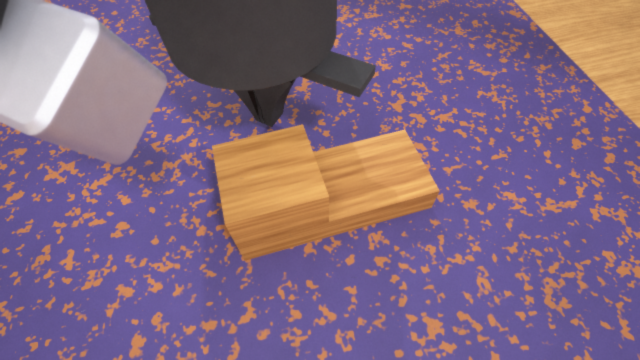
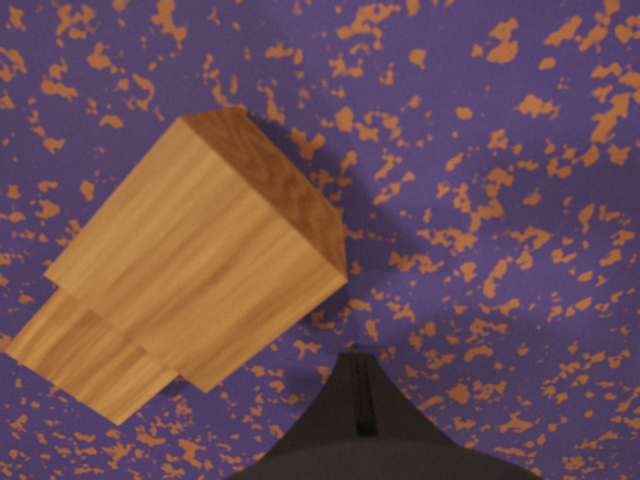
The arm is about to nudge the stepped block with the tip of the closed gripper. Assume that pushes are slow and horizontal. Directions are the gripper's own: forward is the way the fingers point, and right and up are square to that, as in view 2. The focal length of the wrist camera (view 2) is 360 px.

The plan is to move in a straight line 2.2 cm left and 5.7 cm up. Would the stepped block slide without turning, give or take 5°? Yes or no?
No
